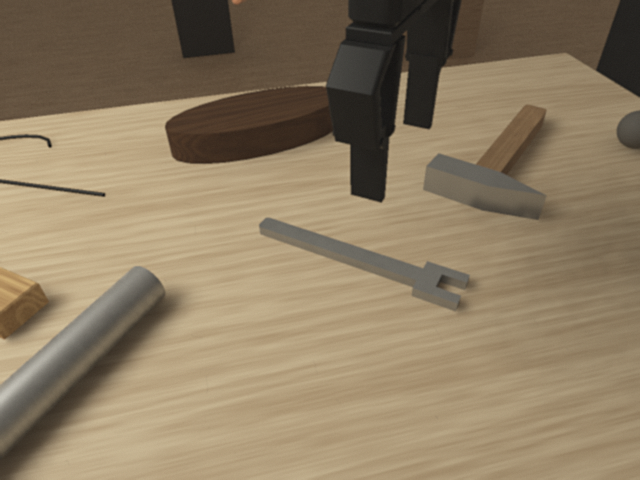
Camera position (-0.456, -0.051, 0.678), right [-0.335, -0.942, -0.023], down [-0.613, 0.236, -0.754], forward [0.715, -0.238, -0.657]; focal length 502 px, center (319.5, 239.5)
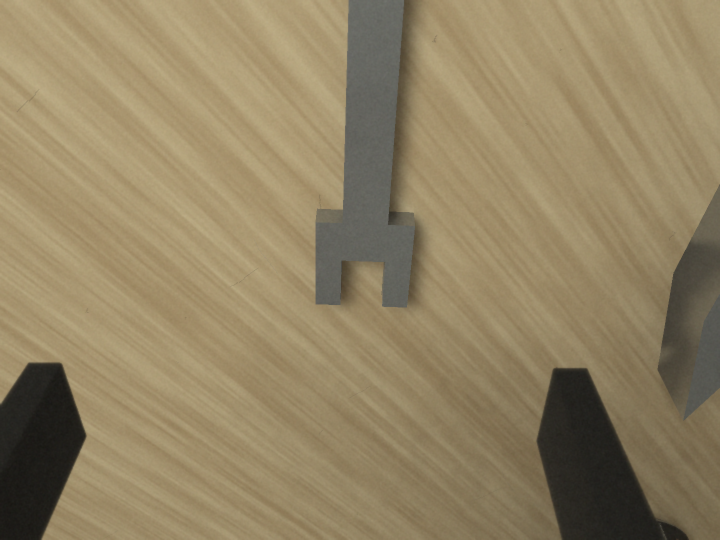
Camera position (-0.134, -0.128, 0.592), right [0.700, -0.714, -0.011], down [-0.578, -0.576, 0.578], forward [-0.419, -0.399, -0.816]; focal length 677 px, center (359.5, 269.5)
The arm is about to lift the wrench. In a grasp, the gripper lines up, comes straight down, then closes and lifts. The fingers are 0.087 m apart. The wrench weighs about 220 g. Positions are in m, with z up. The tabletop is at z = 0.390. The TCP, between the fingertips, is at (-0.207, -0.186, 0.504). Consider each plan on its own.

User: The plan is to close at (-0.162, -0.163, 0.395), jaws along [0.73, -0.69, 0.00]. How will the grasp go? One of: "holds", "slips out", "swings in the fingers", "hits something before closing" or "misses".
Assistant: holds

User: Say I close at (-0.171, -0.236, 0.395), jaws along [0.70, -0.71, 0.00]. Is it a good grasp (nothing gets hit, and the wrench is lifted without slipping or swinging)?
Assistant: No

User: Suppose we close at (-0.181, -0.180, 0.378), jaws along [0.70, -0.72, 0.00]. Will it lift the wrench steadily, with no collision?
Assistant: No

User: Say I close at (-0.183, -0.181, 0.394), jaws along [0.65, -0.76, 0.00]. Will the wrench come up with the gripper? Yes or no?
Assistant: Yes

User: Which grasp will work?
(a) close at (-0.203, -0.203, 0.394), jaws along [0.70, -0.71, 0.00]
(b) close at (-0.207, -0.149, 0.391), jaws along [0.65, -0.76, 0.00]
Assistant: (a)

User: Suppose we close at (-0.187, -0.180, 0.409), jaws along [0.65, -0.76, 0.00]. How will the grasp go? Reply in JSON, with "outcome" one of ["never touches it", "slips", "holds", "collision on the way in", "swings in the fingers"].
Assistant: {"outcome": "never touches it"}

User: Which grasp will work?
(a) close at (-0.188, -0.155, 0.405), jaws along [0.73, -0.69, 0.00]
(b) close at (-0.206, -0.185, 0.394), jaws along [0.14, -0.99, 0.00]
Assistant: (b)
